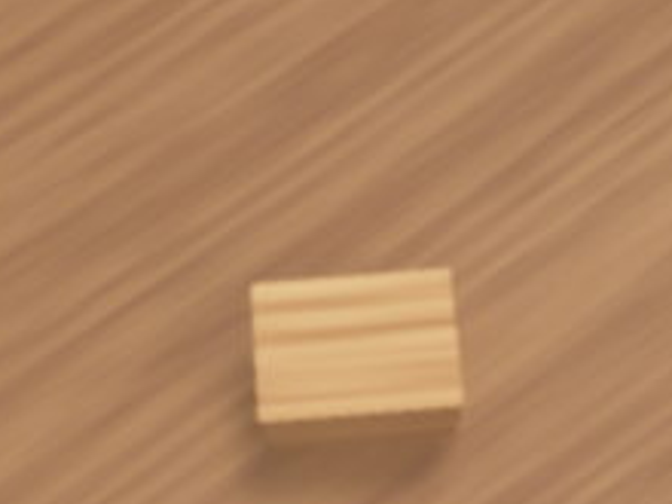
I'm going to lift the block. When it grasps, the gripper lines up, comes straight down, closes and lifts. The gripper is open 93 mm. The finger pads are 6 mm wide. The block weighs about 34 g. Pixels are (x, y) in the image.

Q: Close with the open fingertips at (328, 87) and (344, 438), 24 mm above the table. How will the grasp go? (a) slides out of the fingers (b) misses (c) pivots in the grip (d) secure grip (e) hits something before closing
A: d
